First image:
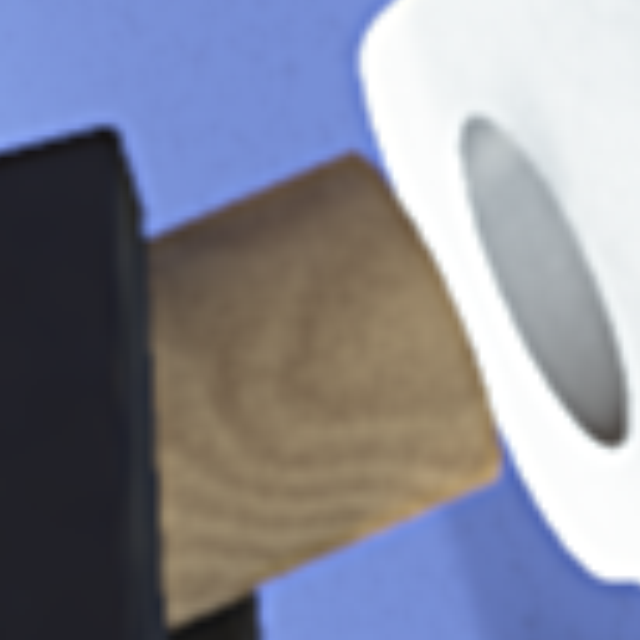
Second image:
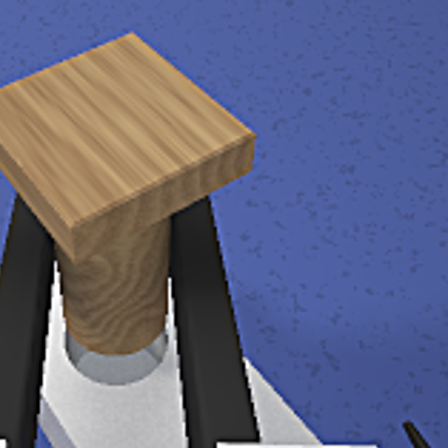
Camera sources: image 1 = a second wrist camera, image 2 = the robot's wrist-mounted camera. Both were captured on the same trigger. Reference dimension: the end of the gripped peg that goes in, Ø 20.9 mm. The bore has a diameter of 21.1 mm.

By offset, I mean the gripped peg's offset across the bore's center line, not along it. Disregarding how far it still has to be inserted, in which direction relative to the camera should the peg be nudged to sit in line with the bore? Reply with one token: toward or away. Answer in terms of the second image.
toward
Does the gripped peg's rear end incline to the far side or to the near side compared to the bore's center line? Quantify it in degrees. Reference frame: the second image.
0 degrees
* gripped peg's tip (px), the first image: (418,316)
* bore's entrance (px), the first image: (542,283)
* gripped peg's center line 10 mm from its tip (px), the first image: (261,386)
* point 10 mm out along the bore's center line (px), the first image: (386,353)
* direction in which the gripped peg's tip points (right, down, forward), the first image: [0.92, -0.38, 0.08]
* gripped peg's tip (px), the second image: (115,309)
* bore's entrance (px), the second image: (115,338)
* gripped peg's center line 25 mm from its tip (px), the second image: (111,229)
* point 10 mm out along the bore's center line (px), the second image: (114,309)
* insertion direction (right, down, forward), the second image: [0.05, 0.73, 0.68]
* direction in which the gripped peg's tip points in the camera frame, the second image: [0.05, 0.73, 0.68]
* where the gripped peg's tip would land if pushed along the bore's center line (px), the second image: (116,329)
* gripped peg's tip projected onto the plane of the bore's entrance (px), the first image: (526,268)
